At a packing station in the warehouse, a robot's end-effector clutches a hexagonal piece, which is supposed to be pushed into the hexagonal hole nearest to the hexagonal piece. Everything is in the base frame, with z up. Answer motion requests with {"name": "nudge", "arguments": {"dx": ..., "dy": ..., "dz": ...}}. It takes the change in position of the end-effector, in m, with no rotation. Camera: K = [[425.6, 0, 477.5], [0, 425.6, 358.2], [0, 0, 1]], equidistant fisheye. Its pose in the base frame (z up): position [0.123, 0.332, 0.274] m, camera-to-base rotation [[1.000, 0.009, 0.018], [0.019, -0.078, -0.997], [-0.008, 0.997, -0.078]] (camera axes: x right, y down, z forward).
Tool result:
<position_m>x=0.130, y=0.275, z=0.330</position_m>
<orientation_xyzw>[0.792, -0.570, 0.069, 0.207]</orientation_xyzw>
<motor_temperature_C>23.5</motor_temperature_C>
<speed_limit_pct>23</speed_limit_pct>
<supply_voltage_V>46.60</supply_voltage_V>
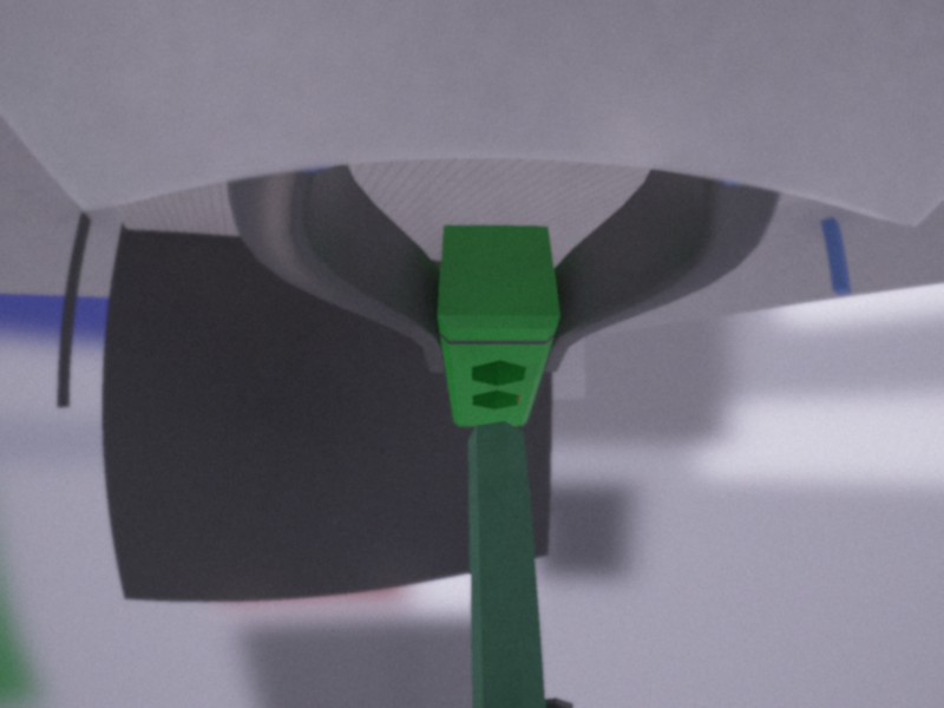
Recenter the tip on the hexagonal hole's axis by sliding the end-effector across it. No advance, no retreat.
{"name": "nudge", "arguments": {"dx": 0.001, "dy": 0.001, "dz": -0.001}}

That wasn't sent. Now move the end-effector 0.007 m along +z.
{"name": "nudge", "arguments": {"dx": 0.000, "dy": 0.000, "dz": 0.007}}
